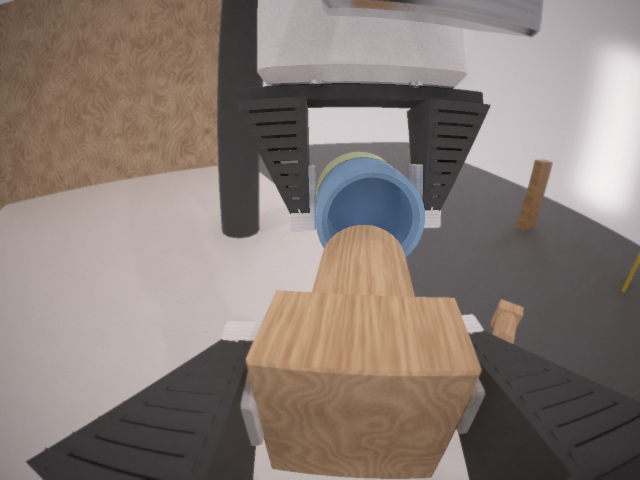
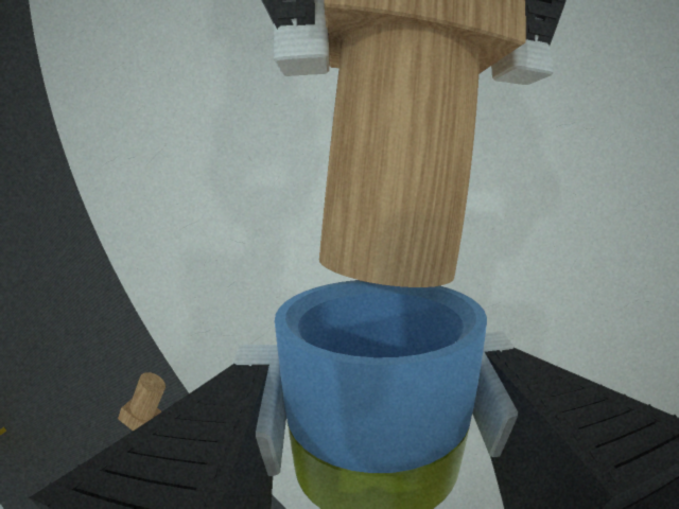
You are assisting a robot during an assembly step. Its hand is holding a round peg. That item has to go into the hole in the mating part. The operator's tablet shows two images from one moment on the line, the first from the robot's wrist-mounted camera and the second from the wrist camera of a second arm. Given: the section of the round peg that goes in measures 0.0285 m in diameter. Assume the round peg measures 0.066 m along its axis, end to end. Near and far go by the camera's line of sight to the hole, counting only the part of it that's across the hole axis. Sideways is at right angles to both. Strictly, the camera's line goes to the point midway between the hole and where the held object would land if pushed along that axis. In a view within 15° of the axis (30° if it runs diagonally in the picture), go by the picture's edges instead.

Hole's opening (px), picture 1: (371,222)
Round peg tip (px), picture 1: (363,264)
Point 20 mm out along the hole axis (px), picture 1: (382,246)
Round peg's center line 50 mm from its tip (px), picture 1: (360,375)
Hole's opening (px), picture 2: (380,310)
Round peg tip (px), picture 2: (387,265)
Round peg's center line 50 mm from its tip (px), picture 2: (412,33)
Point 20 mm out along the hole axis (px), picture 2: (380,194)
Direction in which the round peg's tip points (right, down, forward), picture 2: [-0.10, 0.97, 0.22]
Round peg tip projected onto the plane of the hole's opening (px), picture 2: (386,285)
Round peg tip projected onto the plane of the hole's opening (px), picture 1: (361,259)

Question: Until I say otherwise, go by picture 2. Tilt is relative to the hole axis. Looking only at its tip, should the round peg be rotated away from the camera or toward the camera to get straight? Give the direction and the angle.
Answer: Away from the camera, 2°

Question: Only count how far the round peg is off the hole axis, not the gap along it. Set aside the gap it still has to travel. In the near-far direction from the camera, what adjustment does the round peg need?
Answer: Move it nearer the camera.

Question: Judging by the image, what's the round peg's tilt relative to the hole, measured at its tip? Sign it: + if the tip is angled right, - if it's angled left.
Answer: -8°

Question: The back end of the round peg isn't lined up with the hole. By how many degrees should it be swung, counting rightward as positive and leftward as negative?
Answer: -8°

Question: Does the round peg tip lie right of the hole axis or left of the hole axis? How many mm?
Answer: Right, 1.1 mm
